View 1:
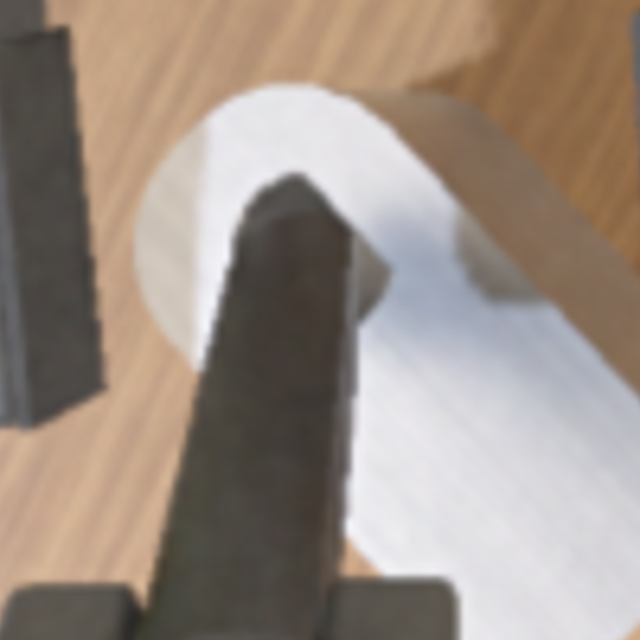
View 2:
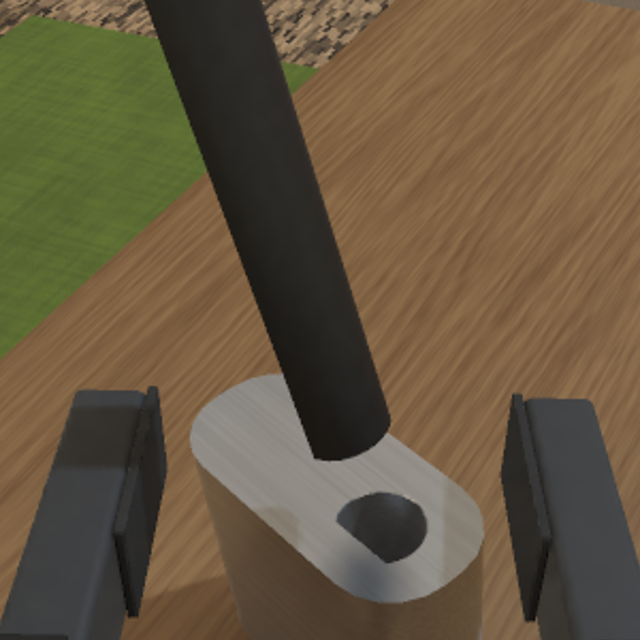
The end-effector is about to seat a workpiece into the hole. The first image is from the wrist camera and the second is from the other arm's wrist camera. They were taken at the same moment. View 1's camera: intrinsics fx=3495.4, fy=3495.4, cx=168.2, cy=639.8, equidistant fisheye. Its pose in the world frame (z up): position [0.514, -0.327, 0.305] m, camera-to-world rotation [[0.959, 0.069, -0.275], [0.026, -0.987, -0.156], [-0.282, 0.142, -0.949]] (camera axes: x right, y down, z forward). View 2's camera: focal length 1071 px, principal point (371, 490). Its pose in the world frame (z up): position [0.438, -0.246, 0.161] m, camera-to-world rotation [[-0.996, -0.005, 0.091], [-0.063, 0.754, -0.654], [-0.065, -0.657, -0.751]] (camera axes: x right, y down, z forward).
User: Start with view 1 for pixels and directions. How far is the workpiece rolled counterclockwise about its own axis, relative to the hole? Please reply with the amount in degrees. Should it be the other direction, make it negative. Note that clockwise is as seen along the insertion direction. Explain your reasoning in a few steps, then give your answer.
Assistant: Across its leading end, its midline runs from (249, 296) to (366, 293)
Matched to the hole, that would run from (266, 334) to (349, 254)
So it's rolled about 43° clockwise
=> -43

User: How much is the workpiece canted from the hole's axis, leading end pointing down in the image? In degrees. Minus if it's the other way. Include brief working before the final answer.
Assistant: Leading end at (307, 294)
50 mm back along its center line: (278, 501)
If it were straight, that would be at (97, 335)
The difference has a component of 164.5 px down in the image
At about 17.13 px/mm, that's 164.5 / 17.13 = 9.6 mm
Its rear end leans asin(9.6 / 50) = 11° that way, so its leading end points up in the image
=> -11

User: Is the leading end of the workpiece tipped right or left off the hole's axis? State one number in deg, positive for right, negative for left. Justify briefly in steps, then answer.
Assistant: Leading end at (307, 294)
50 mm back along its center line: (278, 501)
If it were straight, that would be at (97, 335)
The difference has a component of 170.9 px right
At about 16.53 px/mm, that's 170.9 / 16.53 = 10.3 mm
Its rear end leans asin(10.3 / 50) = 12° that way, so its leading end points left
=> -12

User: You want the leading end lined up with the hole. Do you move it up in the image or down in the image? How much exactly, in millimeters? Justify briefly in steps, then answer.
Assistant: Leading end at (307, 294), hole at (312, 253)
Gap along the axis ≈ 16.0 mm
Pushed straight in, it lands at (358, 284)
Its miss has a component of 30.3 px down in the image
Scale that way ≈ 13.06 px/mm
Offset = 30.3 / 13.06 = 2.3 mm
=> 2.3 mm up

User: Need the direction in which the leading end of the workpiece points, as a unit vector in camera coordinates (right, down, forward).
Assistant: [0.07, -0.34, 0.94]

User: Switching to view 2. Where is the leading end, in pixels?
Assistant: (345, 434)

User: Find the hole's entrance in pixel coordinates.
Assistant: (380, 526)

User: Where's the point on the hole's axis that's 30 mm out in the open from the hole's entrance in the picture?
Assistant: (365, 365)

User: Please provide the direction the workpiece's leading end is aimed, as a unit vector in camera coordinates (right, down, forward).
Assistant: [0.26, 0.77, 0.58]

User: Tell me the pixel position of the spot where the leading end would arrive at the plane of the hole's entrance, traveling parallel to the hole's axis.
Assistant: (355, 514)
